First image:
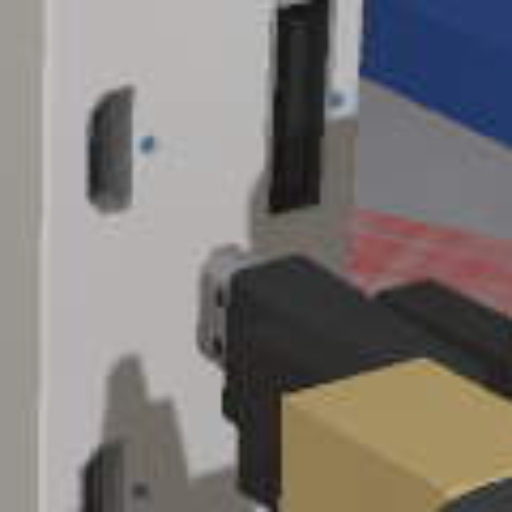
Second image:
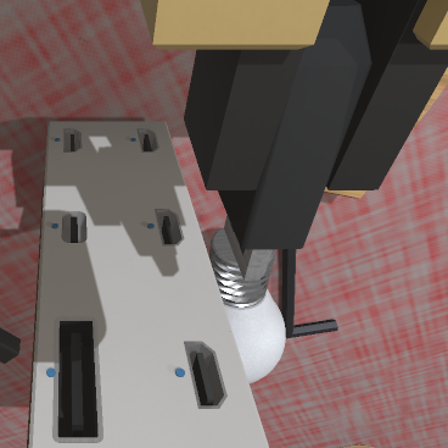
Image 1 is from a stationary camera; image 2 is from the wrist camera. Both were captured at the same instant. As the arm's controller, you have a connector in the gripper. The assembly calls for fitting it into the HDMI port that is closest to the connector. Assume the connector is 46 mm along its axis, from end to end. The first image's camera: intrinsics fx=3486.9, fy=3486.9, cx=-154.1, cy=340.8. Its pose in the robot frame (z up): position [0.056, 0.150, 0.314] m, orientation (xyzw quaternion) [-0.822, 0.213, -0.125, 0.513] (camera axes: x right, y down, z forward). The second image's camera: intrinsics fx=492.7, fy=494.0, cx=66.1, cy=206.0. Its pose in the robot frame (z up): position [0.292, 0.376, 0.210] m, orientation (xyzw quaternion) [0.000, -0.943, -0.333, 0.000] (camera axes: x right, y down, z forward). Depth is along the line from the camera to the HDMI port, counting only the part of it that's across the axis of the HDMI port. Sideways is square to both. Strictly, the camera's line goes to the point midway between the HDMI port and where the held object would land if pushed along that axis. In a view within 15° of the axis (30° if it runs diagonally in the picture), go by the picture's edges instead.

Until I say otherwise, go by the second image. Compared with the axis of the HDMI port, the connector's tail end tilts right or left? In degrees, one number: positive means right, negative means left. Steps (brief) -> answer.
Tip at [245, 253]
30 mm back along its center line: [286, 106]
If it were straight, that would be at [291, 108]
The difference has a component of 5.3 px left
At about 7.21 px/mm, that's 5.3 / 7.21 = 0.7 mm
Its tail end leans asin(0.7 / 30) = 1° that way, so its tip points right
So: -1

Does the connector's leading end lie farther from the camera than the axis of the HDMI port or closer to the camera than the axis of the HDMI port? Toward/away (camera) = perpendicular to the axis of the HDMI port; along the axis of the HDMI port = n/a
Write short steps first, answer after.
The second image: tip at [245, 253], HDMI port at [205, 373]
The first image: tip at [213, 303], HDMI port at [109, 152]
Let g be the gap along the axis, d the offset away from the second image's camera, and s the offset to the right in the second image
s ≈ 0.3 mm
In the second image it looks 22.9 mm out along the axis: 0.58 g + 0.82 d = 22.9
In the first image it looks 8.0 mm across the axis (down is positive): 0.98 d + 0.2 s = 8.0
Solving: g = 28.0 mm, d = 8.1 mm
So: Farther
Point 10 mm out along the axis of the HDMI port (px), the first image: [155, 181]
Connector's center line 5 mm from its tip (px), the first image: [239, 320]
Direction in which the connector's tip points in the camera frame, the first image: [-0.50, -0.39, 0.77]
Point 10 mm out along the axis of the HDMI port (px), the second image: [214, 344]
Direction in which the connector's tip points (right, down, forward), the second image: [0.02, 0.79, 0.61]
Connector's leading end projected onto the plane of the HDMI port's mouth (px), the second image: [216, 344]
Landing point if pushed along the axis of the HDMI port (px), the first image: [79, 214]
